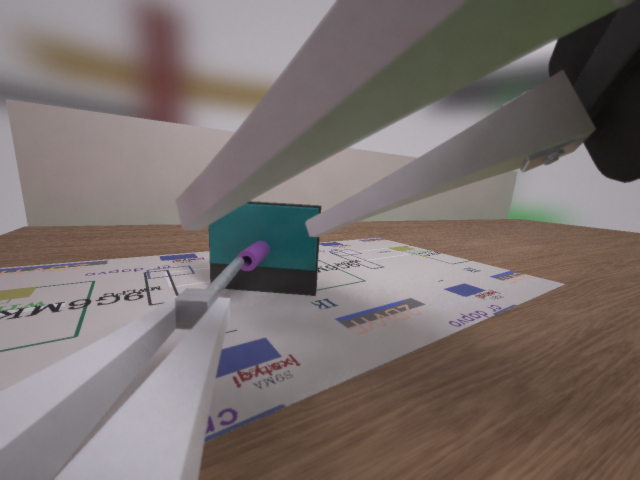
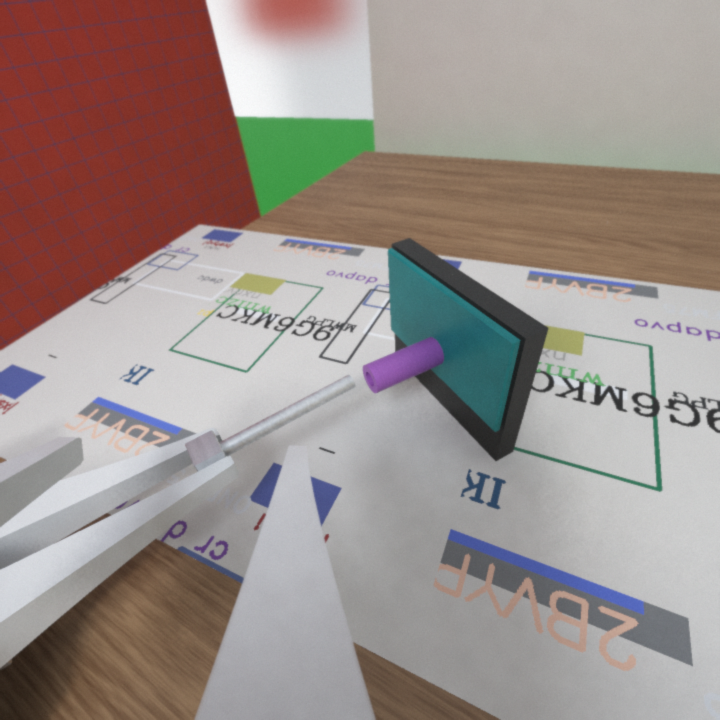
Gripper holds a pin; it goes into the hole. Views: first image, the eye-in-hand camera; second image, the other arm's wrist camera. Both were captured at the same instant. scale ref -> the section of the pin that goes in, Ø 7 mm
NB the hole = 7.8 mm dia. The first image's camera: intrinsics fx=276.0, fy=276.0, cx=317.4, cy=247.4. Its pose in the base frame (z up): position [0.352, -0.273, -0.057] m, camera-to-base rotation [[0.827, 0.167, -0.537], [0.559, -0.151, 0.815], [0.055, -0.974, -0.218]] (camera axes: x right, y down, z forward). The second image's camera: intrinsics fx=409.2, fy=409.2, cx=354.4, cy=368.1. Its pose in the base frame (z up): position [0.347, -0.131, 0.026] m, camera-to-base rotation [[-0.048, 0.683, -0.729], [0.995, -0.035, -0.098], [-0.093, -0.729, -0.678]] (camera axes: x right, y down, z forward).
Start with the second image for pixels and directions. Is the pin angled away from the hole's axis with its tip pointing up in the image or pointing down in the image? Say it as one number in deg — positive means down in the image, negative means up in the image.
-5
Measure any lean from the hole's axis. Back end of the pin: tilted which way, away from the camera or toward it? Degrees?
Toward the camera, 3°
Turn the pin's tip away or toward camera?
toward
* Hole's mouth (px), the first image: (246, 261)
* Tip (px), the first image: (238, 262)
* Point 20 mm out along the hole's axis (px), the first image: (236, 269)
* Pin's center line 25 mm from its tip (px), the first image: (228, 273)
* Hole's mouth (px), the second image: (369, 379)
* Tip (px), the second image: (351, 380)
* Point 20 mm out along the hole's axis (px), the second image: (332, 395)
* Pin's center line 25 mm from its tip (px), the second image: (305, 405)
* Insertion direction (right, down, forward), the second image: [0.88, -0.37, 0.28]
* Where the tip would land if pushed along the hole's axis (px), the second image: (367, 374)
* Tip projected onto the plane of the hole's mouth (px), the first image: (243, 258)
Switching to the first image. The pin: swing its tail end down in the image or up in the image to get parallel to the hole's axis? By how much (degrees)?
1 deg up
